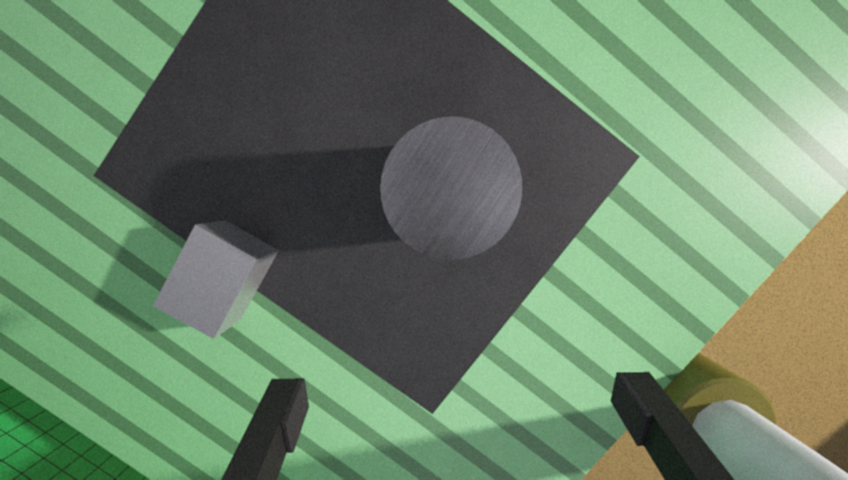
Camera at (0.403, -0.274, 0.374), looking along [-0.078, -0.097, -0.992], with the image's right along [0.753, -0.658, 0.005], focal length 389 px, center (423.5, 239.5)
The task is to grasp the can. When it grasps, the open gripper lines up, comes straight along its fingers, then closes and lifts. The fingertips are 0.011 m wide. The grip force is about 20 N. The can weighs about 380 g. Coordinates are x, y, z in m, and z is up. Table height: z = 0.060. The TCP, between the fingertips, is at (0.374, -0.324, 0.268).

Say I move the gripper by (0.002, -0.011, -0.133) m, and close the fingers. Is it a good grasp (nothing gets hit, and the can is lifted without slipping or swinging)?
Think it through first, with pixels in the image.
Open fingertips: (384, 293) and (523, 291)
Their height above the table: 0.075 m
Way in: clear.
Between the pads: nothing. They close 0.023 m to the side of it.
Answer: No
